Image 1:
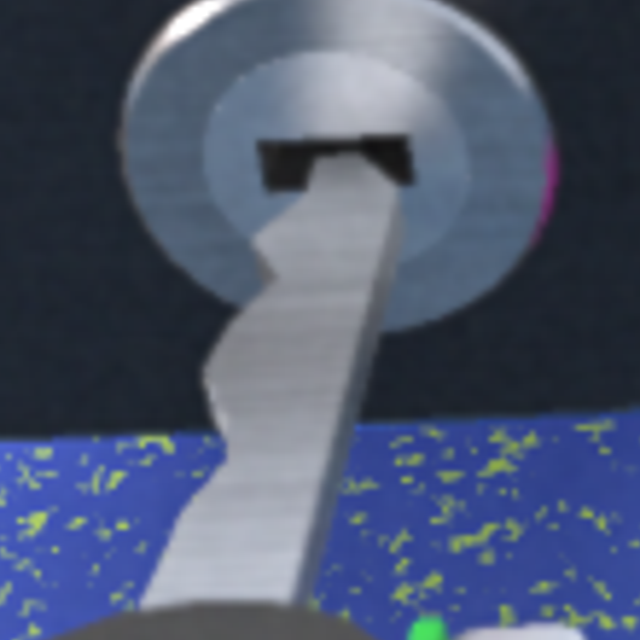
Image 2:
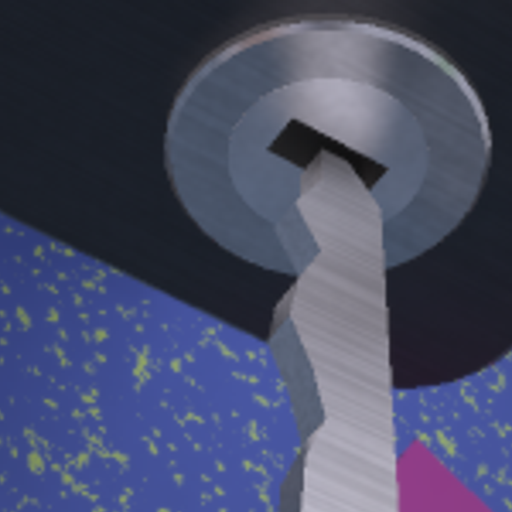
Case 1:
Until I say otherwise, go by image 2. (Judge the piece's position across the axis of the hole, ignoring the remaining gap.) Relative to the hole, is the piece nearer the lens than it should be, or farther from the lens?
Farther
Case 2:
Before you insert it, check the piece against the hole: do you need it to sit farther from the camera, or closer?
Closer
